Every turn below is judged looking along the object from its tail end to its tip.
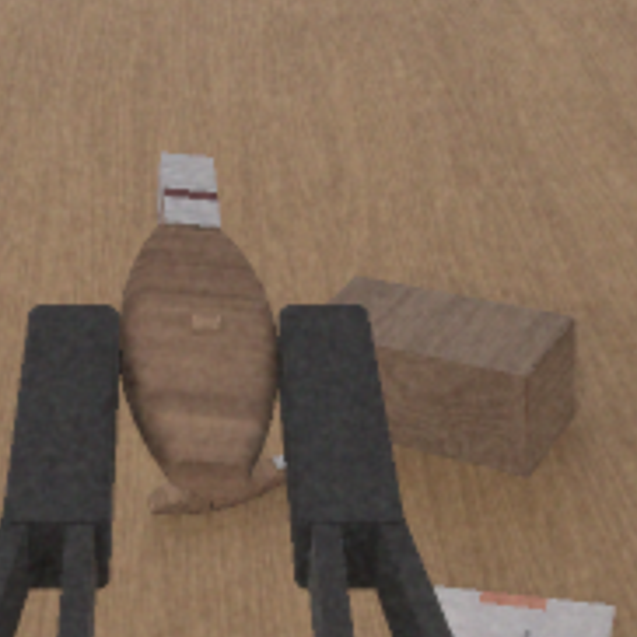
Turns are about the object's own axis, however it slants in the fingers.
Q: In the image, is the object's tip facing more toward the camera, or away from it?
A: away
